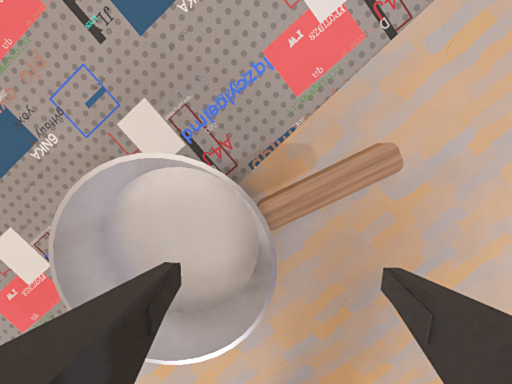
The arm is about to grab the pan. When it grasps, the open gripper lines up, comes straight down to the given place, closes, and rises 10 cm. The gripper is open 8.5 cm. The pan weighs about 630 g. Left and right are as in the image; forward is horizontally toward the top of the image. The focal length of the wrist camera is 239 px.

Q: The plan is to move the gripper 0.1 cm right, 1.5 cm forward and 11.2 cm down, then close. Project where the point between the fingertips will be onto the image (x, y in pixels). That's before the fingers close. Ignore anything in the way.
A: (271, 191)

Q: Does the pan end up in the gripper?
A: No.
